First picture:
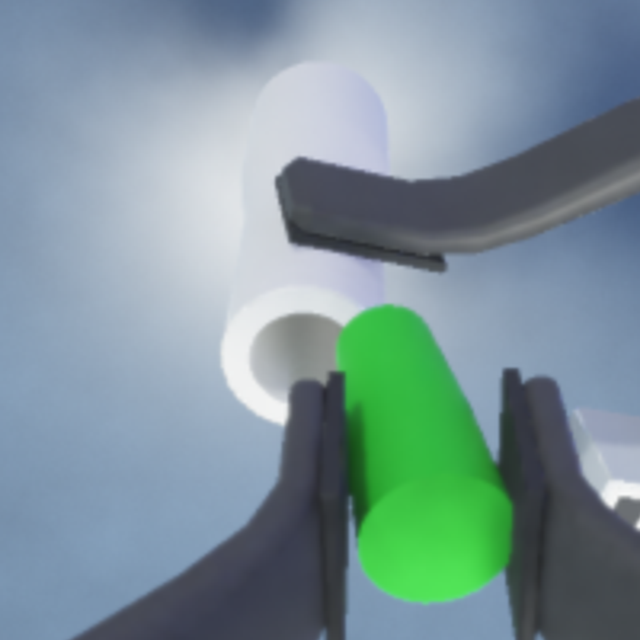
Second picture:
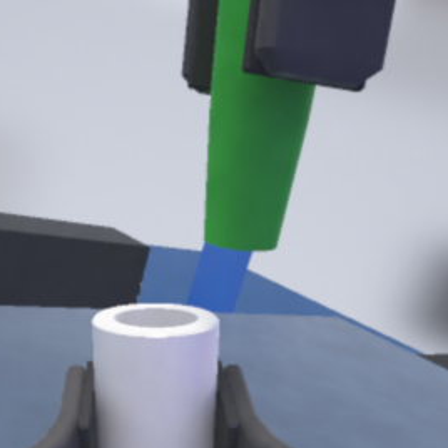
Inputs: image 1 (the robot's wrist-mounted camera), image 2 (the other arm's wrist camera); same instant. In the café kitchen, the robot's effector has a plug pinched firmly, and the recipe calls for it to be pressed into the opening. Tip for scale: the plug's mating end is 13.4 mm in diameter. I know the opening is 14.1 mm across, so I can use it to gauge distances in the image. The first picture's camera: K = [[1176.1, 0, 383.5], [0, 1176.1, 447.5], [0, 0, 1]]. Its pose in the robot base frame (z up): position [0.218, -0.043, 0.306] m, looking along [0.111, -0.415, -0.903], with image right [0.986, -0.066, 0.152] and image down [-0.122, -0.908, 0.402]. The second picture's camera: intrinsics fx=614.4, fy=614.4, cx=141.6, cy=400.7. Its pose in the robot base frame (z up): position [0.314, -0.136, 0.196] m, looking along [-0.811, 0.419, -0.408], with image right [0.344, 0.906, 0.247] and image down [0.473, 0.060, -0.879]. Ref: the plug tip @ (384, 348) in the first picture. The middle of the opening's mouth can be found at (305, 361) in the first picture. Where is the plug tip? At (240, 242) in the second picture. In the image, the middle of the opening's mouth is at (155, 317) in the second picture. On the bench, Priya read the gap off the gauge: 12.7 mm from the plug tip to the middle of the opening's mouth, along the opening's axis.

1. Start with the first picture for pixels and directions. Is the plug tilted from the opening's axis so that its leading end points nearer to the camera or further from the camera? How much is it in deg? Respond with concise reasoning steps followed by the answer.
If it were straight, the plug would be seen about 32° from end-on
It's seen about 30° from end-on
Its back end leans 32 - 30 = 2° nearer to the camera, so its leading end points further from the camera
=> further, 2°
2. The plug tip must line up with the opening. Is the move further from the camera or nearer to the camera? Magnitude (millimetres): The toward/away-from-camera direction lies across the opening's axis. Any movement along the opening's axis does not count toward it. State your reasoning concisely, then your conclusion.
The first picture: leading end at (384, 348), opening at (305, 361)
The second picture: leading end at (240, 242), opening at (155, 317)
Let g be the gap along the axis, d the offset away from the first picture's camera, and s the offset to the right in the first picture
s ≈ 9.3 mm
In the first picture it looks -2.0 mm out along the axis: 0.54 g + 0.84 d - 0.05 s = -2.0
In the second picture it looks 11.0 mm out along the axis: 0.97 g - 0.07 d - 0.23 s = 11.0
Solving: g = 12.8 mm, d = -10.1 mm
=> further, 10.1 mm
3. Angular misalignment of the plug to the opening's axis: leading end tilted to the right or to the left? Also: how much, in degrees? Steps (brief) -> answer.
Leading end at (384, 348)
30 mm back along its center line: (430, 511)
If it were straight, that would be at (391, 523)
The difference has a component of 38.5 px to the right
At about 11.06 px/mm, that's 38.5 / 11.06 = 3.5 mm
Its back end leans asin(3.5 / 30) = 7° that way, so its leading end points to the left
=> left, 7°
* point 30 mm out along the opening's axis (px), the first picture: (295, 516)
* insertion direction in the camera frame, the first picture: [-0.02, -0.60, 0.80]
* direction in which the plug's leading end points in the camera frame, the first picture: [-0.14, -0.56, 0.82]
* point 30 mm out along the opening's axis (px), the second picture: (157, 116)
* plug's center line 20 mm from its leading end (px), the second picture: (262, 91)
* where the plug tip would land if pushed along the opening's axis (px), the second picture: (235, 326)
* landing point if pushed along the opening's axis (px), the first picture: (382, 291)
